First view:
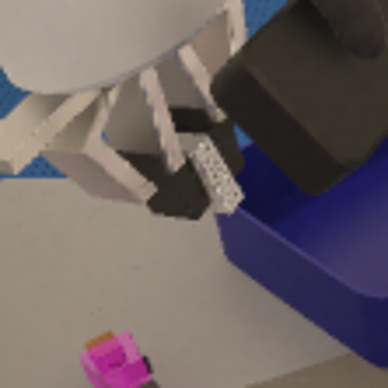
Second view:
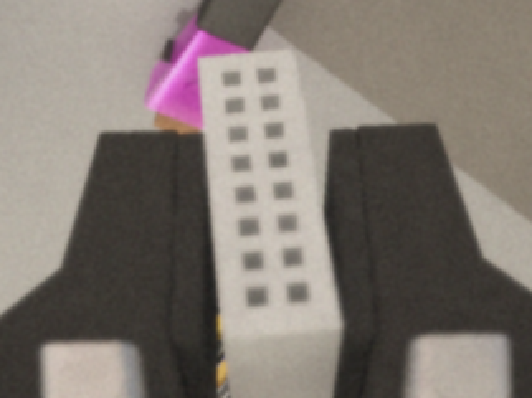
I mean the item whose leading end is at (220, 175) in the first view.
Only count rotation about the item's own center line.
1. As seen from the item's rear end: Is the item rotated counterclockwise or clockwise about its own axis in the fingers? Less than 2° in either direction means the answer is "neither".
Clockwise
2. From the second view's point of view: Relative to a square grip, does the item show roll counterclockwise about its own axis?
Yes
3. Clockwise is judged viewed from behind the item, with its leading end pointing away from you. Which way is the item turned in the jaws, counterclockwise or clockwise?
Clockwise
